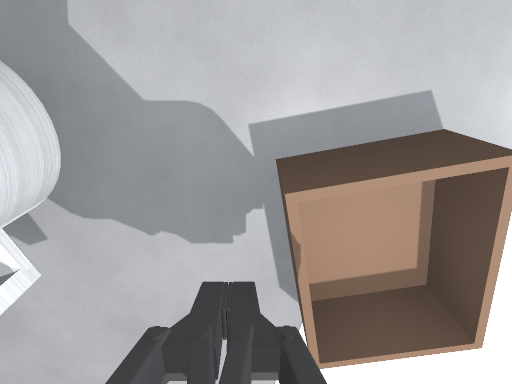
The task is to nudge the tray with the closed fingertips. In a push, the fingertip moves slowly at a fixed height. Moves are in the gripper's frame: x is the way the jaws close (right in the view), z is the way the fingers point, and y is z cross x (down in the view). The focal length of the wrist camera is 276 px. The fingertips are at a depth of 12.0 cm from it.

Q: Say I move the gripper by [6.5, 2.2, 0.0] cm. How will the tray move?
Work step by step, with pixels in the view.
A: The push goes from [229, 296] to [369, 331].
In the view, it goes mostly right.
The center of mass is at [372, 246]. Projected to the push's height, it's at [391, 272].
The push's line passes below the center of mass.
Pushing right, below the center of mass, turns it counterclockwise.
Answer: It slides, and turns counterclockwise by about 35° (seen from above).

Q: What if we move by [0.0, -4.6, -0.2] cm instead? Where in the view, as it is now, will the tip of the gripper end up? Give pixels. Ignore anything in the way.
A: [224, 202]
